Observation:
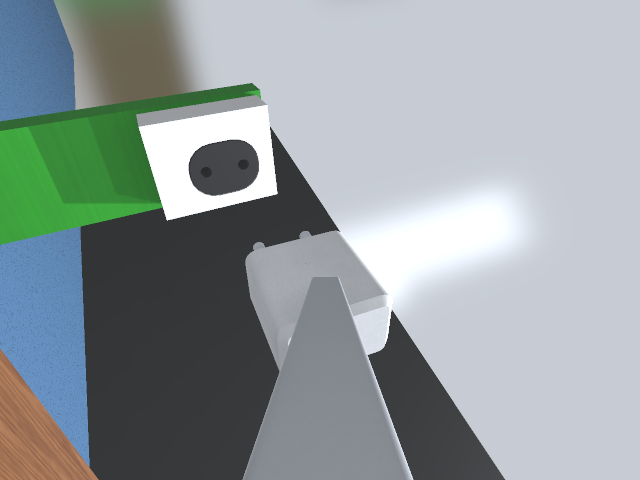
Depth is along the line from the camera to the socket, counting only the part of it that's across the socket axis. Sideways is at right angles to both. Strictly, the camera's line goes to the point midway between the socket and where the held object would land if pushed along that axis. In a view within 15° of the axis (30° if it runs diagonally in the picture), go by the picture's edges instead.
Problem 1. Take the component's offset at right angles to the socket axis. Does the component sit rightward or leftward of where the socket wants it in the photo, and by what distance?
Rightward, 5.1 mm
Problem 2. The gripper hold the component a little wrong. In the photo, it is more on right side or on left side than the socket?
Right side
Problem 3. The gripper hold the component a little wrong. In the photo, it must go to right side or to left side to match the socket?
Left side
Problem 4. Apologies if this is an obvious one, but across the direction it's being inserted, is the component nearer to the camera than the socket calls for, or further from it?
further
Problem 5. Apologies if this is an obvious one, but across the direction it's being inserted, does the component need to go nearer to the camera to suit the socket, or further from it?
nearer
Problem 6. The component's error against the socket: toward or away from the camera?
Away
